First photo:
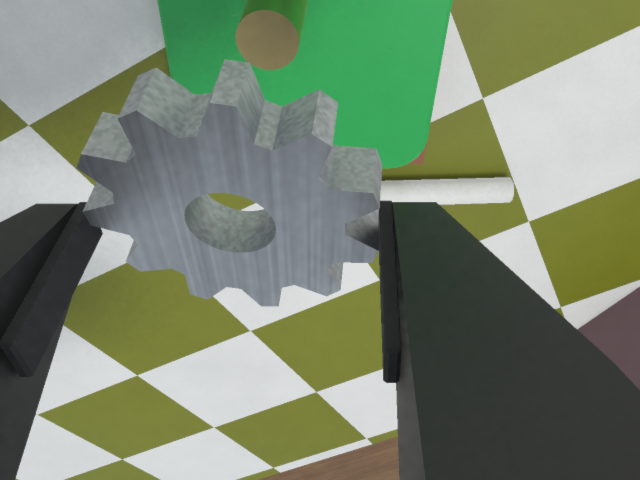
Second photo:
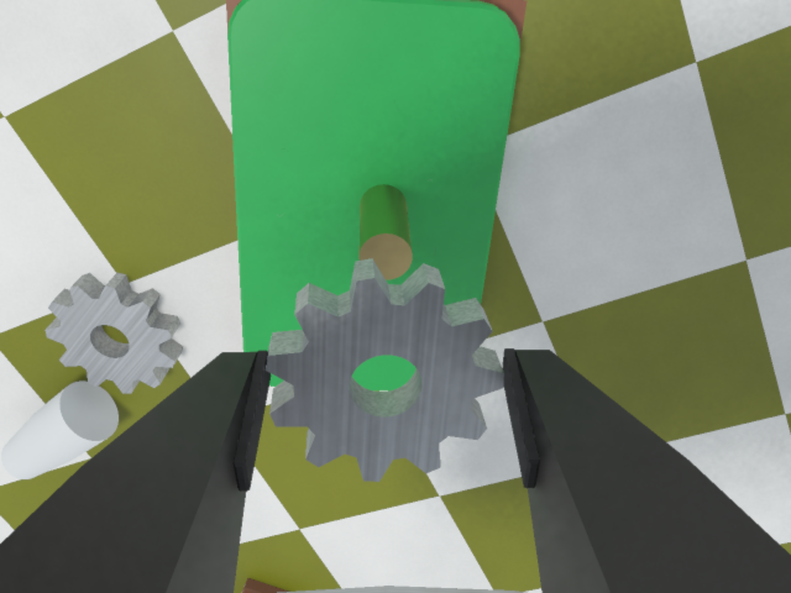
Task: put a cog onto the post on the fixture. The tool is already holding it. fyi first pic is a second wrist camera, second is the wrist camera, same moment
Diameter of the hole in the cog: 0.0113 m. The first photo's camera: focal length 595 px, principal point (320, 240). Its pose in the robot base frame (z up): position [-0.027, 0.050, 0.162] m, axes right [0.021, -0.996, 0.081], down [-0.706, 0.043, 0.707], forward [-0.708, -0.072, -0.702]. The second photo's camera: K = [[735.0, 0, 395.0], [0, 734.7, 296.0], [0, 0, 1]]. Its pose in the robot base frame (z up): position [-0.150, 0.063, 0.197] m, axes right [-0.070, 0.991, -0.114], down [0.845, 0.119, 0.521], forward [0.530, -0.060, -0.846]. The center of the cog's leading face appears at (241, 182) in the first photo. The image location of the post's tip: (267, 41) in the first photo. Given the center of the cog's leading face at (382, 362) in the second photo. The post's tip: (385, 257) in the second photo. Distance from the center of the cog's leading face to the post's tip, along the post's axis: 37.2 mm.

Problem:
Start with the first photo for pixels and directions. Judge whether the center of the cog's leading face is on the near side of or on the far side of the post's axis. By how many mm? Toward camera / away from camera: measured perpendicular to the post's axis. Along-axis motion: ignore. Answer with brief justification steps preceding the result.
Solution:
The first photo: leading end at (241, 182), post at (267, 41)
The second photo: leading end at (382, 362), post at (385, 257)
Let g be the gap along the axis, d the offset away from the first photo's camera, and s the offset to the right in the first photo
s ≈ 1.6 mm
In the first photo it looks 17.8 mm out along the axis: 0.47 g + 0.88 d - 0.01 s = 17.8
In the second photo it looks 17.2 mm out along the axis: 0.49 g - 0.81 d - 0.33 s = 17.2
Solving: g = 37.0 mm, d = 0.5 mm
Answer: far side, 0.5 mm
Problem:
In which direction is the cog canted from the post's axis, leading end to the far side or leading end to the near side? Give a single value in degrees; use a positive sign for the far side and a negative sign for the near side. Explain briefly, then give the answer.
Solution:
If it were straight, the cog would be seen about 41° from end-on
It's seen about 48° from end-on
Its tail end leans 48 - 41 = 7° to the far side, so its leading end points to the near side
Answer: -7
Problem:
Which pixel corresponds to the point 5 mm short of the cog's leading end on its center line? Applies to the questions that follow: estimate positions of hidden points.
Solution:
(233, 210)
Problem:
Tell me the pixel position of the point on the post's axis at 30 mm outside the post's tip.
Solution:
(238, 143)
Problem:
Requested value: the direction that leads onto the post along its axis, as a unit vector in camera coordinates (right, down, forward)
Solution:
[0.07, -0.71, 0.71]
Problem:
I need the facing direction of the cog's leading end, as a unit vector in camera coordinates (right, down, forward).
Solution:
[0.10, -0.78, 0.62]
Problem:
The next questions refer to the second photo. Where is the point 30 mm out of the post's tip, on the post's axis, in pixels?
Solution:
(389, 341)
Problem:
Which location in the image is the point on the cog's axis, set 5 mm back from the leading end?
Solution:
(384, 378)
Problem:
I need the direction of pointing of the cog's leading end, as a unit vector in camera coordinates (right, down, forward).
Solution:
[-0.08, -0.43, 0.90]
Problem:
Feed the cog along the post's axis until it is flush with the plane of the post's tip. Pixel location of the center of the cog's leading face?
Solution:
(379, 253)
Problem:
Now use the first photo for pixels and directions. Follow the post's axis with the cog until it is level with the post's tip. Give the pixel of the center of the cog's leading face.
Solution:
(275, 46)
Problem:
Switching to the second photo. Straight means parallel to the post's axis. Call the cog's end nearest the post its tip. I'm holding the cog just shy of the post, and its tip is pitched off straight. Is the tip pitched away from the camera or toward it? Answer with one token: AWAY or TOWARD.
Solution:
AWAY
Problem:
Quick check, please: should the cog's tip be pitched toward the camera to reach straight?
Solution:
Yes
